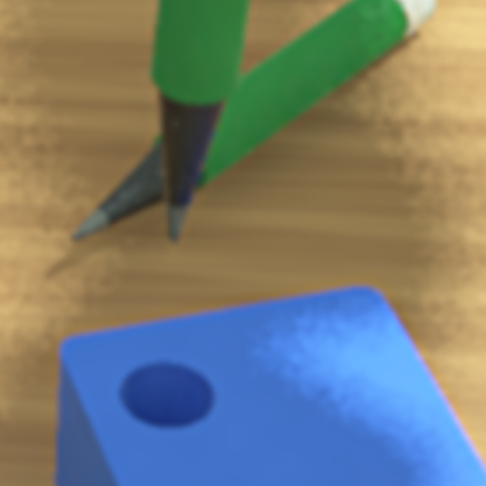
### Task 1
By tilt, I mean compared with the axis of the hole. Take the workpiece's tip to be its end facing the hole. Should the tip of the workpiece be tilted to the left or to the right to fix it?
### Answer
The tip should be tilted to the right.
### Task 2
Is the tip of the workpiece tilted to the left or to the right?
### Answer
The tip is tilted to the left.
